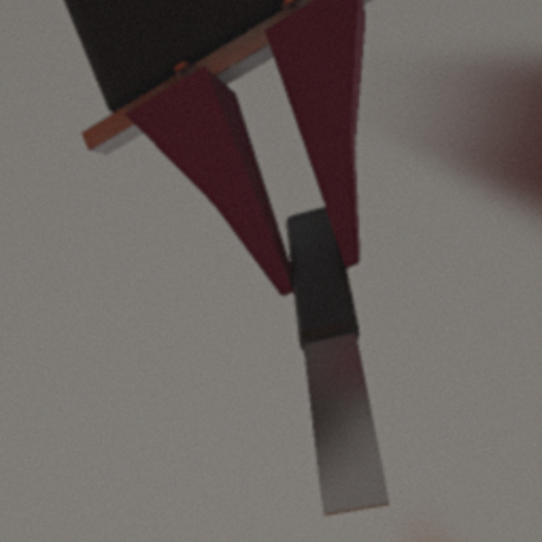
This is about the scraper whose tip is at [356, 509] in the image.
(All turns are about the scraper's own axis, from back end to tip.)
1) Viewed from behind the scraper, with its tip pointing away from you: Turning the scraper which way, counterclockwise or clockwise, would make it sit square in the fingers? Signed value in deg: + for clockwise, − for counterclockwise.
12
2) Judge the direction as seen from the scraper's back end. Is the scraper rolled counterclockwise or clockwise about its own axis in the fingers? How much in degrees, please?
12° counterclockwise
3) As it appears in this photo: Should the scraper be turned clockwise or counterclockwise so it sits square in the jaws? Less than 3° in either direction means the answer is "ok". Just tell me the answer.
Counterclockwise
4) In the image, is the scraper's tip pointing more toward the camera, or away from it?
Toward
